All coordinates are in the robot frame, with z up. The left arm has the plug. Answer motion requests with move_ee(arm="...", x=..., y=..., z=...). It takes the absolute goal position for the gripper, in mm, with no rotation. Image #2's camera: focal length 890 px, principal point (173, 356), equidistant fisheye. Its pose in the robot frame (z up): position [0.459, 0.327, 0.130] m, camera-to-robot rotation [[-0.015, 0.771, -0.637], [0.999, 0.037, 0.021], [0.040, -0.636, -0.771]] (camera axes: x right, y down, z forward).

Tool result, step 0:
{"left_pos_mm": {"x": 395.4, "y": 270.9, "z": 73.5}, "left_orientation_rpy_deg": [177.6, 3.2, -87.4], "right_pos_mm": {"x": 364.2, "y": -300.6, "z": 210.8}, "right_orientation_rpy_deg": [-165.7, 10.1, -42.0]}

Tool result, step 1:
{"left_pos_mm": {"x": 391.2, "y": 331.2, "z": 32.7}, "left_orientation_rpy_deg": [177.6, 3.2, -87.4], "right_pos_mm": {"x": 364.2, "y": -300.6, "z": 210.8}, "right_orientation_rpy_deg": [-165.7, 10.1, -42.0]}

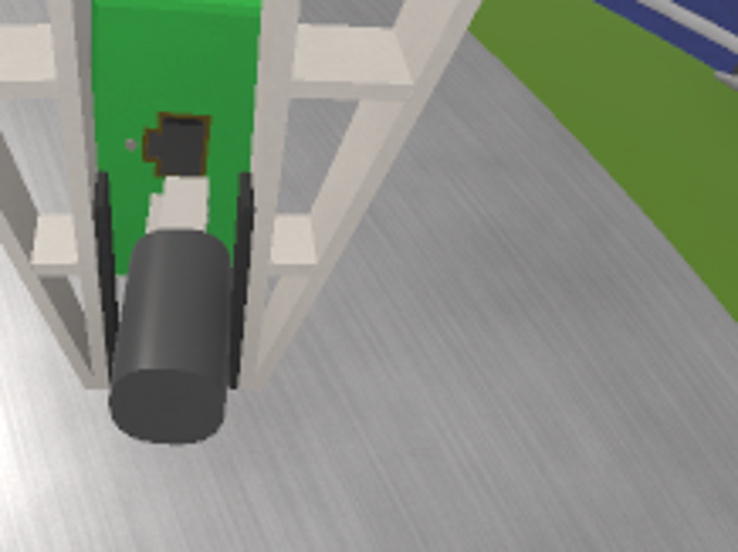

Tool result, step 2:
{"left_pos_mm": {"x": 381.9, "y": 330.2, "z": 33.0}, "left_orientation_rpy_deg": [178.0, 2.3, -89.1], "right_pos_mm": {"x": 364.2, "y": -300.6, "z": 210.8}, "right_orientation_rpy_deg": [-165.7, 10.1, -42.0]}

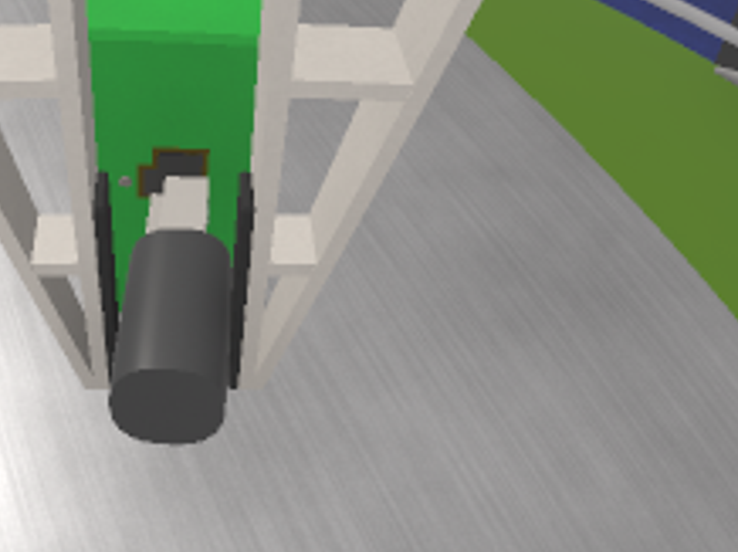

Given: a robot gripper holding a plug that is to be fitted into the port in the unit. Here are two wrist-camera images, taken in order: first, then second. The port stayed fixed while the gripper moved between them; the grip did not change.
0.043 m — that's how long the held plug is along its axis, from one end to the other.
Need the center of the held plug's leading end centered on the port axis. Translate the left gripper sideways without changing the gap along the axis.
move_ee(arm="left", x=381.9, y=328.8, z=36.5)
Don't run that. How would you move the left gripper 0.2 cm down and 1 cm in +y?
move_ee(arm="left", x=381.9, y=340.2, z=31.0)
